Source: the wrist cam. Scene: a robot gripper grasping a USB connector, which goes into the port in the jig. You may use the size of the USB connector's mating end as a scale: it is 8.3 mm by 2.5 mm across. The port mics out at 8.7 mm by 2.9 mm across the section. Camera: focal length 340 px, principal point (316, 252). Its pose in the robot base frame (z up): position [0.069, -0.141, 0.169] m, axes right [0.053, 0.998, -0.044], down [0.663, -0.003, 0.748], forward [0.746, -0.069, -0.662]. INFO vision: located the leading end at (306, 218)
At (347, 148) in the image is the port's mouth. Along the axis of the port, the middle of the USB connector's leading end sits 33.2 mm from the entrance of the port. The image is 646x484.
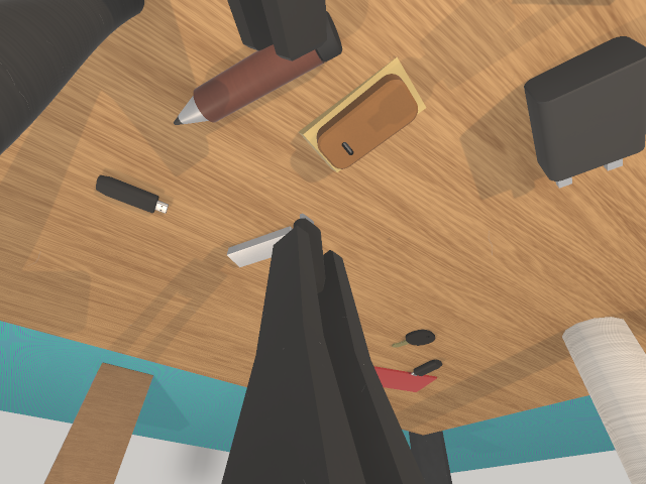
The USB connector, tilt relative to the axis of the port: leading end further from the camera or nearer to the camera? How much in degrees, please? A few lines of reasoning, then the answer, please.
Leading end at (306, 218)
10 mm back along its center line: (307, 232)
If it were straight, that would be at (307, 232)
The difference has a component of 0.0 px further from the camera
At about 1.7 px/mm, that's 0.0 / 1.7 = 0.0 mm
Its tail end leans asin(0.0 / 10) = 0° that way
So: 0 degrees

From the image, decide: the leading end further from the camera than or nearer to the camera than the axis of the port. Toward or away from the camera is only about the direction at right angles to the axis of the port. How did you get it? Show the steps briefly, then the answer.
Leading end at (306, 218), port at (347, 148)
Gap along the axis ≈ 33.2 mm
Pushed straight in, it lands at (304, 180)
Its miss has a component of 24.3 px further from the camera
Scale that way ≈ 1.7 px/mm
Offset = 24.3 / 1.7 = 14.3 mm
So: further

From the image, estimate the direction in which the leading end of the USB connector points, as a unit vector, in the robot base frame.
[0.08, -0.10, -0.99]

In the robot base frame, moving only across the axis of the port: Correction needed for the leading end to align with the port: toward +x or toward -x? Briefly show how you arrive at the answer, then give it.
Move to the right ≈ 25.0 mm, along [-0.10, 0.99, -0.11]
Move further from the camera ≈ -14.3 mm, along [0.99, 0.10, 0.07]
x: 25.0 × -0.1 + -14.3 × 0.99 = -16.7 mm
So: -x

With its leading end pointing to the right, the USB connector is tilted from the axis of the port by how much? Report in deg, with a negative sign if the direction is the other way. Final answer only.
0

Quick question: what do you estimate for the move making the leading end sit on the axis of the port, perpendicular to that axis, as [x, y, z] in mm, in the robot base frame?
[-16.5, 23.3, -3.7]

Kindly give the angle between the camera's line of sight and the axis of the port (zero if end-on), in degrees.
28 degrees

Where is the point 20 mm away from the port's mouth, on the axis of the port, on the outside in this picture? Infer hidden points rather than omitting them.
(353, 169)

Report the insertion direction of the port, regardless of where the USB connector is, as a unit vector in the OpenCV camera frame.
[-0.06, -0.69, 0.72]

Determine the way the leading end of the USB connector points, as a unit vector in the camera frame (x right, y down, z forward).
[-0.06, -0.69, 0.72]

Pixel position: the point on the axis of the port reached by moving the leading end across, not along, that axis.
(357, 184)
